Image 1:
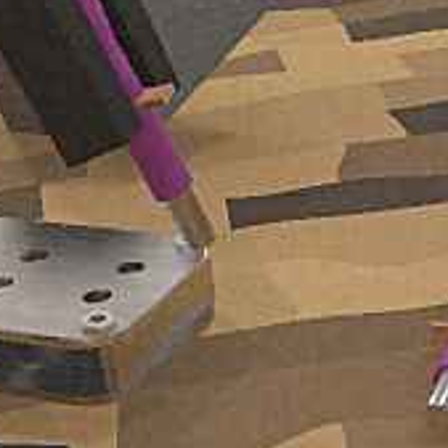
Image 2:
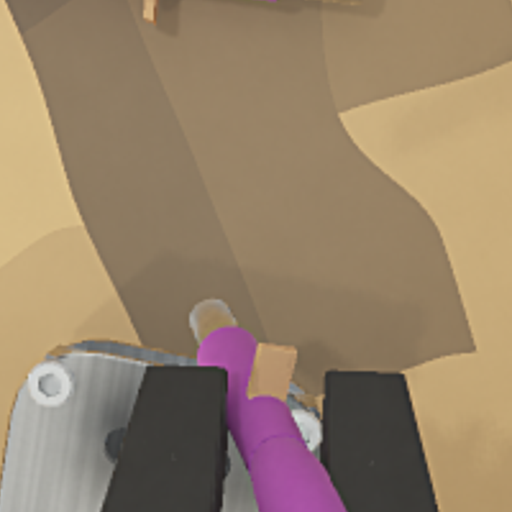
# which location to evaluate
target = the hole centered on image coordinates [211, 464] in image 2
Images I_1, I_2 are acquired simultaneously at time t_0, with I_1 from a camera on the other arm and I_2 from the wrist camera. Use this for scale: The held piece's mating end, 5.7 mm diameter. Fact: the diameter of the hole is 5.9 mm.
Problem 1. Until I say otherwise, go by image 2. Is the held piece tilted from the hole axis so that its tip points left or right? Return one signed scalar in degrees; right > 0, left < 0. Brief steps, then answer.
Tip at [210, 318]
30 mm back along its center line: [259, 421]
If it were straight, that would be at [193, 351]
The difference has a component of 64.7 px right
At about 9.21 px/mm, that's 64.7 / 9.21 = 7.0 mm
Its back end leans asin(7.0 / 30) = 13° that way, so its tip points left
Answer: -13
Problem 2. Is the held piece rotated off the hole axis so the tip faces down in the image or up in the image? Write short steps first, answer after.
Tip at [210, 318]
30 mm back along its center line: [259, 421]
If it were straight, that would be at [193, 351]
The difference has a component of 73.1 px down in the image
At about 9.06 px/mm, that's 73.1 / 9.06 = 8.1 mm
Its back end leans asin(8.1 / 30) = 16° that way, so its tip points up in the image
Answer: up
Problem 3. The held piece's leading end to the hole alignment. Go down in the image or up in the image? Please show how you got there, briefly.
Tip at [210, 318], hole at [211, 464]
Gap along the axis ≈ 12.2 mm
Pushed straight in, it lands at [215, 307]
Its miss has a component of 156.5 px up in the image
Scale that way ≈ 6.74 px/mm
Offset = 156.5 / 6.74 = 23.2 mm
Answer: down
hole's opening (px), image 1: [96, 296]
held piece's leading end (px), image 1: [202, 241]
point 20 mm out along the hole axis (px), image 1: [79, 198]
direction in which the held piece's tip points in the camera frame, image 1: [0.40, 0.64, 0.66]
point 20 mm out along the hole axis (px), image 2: [201, 502]
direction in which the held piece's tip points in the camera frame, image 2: [-0.25, -0.47, 0.85]
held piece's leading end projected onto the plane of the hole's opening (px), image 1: [210, 301]
